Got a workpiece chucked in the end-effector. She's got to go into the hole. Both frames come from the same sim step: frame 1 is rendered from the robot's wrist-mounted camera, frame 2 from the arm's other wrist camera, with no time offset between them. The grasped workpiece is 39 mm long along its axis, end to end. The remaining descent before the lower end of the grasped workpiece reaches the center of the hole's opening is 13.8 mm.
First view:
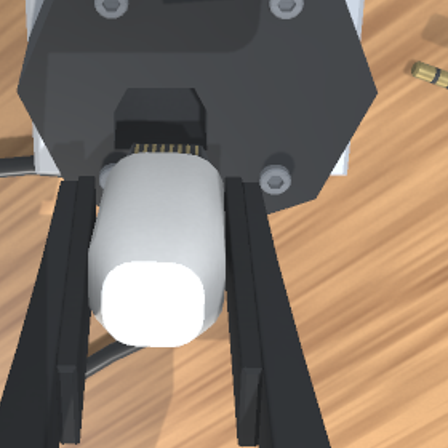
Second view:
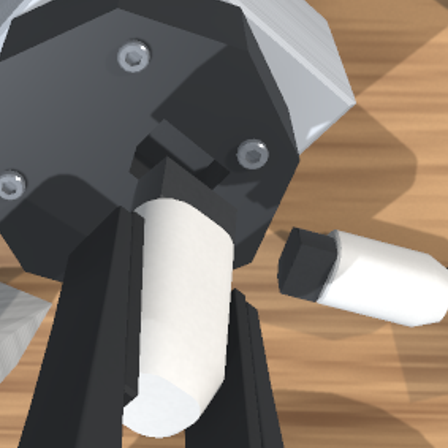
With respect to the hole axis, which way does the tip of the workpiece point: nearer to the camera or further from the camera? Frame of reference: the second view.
Nearer
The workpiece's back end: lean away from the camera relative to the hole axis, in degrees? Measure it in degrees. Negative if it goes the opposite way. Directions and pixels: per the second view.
10.3
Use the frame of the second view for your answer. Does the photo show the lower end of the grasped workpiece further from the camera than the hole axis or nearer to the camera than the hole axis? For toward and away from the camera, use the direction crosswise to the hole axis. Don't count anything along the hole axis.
Nearer
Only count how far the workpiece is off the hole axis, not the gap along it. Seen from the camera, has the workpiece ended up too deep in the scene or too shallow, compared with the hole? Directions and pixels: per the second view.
Too shallow
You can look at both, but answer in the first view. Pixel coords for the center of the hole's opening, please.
(160, 119)
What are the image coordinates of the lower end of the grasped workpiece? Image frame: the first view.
(167, 178)
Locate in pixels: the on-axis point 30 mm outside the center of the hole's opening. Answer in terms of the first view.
(160, 232)
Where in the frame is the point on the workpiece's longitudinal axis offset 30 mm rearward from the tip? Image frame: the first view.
(156, 269)
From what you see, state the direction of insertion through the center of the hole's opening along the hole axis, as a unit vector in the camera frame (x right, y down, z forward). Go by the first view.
[0.02, -0.48, 0.88]
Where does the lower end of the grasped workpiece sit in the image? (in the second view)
(178, 200)
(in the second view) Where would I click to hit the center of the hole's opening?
(174, 168)
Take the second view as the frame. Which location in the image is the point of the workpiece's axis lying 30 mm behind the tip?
(157, 350)
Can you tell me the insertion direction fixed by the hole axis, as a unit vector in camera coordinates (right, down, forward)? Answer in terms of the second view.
[0.02, -0.48, 0.88]
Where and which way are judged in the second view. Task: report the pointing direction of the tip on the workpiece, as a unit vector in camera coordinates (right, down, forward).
[0.12, -0.63, 0.77]
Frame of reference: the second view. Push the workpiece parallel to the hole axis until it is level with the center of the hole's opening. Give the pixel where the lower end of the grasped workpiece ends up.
(178, 157)
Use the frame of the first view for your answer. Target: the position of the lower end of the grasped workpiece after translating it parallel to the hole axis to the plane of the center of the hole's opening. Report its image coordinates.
(166, 129)
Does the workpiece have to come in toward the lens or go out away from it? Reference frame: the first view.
in
